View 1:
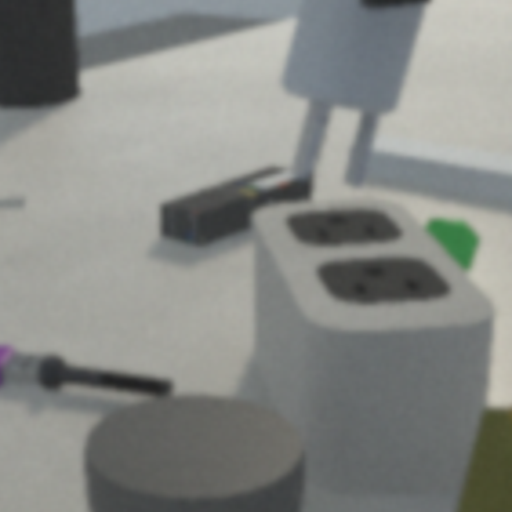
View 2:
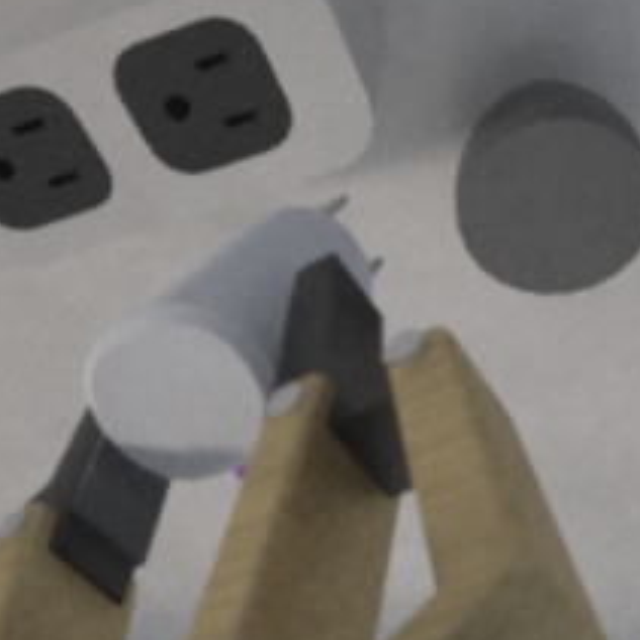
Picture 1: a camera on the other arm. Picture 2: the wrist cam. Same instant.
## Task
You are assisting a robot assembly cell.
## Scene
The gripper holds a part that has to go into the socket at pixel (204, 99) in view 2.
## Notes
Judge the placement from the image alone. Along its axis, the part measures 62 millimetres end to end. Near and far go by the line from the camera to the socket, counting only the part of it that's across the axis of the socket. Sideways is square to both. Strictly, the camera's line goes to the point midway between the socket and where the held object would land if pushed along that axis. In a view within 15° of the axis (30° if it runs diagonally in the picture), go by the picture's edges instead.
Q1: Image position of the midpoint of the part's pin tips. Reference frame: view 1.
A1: [315, 177]

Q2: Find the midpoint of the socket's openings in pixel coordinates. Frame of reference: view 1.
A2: [381, 279]

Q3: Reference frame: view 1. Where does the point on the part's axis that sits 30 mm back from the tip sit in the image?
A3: [351, 43]

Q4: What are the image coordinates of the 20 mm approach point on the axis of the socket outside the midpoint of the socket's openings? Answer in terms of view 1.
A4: [384, 203]

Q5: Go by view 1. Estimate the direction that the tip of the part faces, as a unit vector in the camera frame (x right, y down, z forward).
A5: [-0.19, 0.94, 0.28]

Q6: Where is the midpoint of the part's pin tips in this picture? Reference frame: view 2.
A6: [327, 246]

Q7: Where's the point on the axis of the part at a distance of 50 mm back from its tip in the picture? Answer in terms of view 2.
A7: [216, 361]

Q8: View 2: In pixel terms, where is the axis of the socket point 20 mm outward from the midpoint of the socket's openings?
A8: [182, 144]

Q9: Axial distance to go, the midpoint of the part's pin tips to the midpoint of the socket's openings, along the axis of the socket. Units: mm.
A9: 34 mm

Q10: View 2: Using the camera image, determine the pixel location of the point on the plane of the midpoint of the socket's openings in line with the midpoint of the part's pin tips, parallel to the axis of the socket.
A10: [344, 159]

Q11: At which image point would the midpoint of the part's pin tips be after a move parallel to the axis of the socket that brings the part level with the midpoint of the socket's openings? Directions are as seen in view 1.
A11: [313, 317]

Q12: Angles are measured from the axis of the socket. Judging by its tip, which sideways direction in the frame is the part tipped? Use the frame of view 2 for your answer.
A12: Right

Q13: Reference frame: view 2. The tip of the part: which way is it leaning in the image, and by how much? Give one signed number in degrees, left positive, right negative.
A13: -15.2°

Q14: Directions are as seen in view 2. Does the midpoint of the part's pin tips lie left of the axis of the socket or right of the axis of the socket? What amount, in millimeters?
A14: right, 30 mm

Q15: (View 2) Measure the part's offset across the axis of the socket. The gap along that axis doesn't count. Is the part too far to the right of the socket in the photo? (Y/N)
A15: Y

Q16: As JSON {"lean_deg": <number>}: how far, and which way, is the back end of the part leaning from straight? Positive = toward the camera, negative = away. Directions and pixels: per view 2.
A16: {"lean_deg": 7.6}

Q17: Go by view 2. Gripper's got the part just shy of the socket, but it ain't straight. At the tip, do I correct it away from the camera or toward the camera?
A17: Toward

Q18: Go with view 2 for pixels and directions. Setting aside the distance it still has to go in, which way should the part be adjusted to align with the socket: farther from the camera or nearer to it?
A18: Nearer

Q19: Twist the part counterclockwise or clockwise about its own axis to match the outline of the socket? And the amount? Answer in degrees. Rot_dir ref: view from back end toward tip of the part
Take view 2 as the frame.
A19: clockwise, 10.4°

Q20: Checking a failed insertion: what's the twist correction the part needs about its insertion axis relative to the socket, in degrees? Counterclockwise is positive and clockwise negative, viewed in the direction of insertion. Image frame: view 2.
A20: -10.4°

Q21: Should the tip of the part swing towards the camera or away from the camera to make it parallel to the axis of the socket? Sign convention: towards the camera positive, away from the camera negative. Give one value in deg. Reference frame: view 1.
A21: -10.3

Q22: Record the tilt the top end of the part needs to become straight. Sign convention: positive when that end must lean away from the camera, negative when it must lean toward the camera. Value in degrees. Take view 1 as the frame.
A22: -10.3°

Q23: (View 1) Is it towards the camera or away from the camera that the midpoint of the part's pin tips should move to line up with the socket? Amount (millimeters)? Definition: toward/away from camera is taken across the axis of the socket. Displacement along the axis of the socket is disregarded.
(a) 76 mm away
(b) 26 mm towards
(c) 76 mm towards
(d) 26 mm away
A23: d

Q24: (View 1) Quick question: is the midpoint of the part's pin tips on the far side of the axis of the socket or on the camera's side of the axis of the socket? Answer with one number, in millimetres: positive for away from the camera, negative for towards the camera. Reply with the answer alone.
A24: -26
